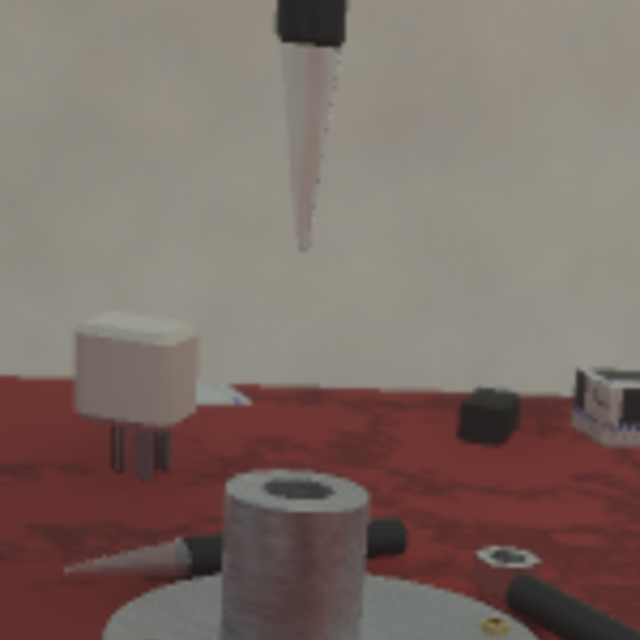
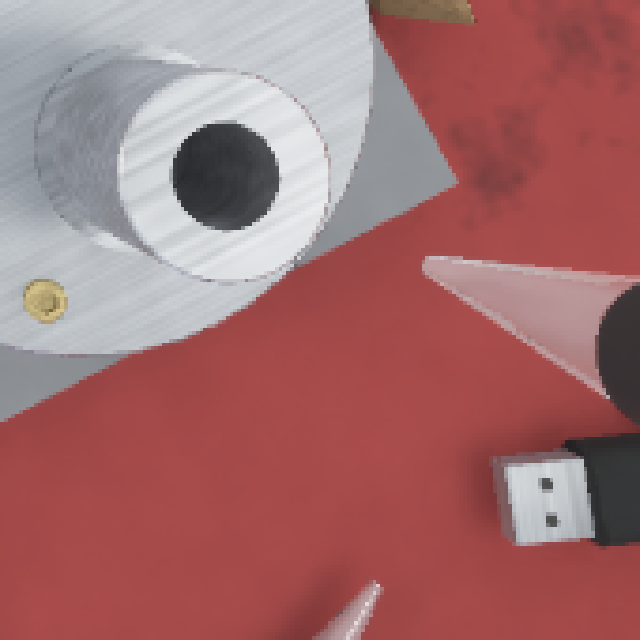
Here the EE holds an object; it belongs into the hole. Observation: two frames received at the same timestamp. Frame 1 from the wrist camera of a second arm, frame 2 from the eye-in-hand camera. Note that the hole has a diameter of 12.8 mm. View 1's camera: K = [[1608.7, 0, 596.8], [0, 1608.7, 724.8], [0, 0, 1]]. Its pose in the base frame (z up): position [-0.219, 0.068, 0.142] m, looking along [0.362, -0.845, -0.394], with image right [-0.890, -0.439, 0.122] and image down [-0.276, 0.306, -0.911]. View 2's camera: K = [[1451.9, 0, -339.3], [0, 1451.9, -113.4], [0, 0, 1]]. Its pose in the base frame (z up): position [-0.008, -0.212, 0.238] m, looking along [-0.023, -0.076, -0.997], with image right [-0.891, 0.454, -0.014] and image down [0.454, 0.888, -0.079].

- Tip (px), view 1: (301, 248)
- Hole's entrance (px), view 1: (298, 489)
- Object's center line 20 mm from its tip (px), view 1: (307, 119)
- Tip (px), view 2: (433, 266)
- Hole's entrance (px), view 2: (225, 176)
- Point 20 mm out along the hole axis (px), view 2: (296, 198)
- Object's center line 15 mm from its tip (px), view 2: (529, 302)
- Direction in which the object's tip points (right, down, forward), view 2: [0.02, 0.07, 1.00]
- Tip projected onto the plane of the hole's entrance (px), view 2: (250, 202)
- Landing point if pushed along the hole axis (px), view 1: (289, 495)
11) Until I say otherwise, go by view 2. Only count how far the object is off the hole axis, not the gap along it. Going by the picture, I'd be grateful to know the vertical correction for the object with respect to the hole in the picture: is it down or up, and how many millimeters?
Up, 2.0 mm
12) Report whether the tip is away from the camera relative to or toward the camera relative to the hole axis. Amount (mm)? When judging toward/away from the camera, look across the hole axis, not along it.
Away, 3.7 mm
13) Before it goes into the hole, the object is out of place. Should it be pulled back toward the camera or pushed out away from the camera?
Pulled back
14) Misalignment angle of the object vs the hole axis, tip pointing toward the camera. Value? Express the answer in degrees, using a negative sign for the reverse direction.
0
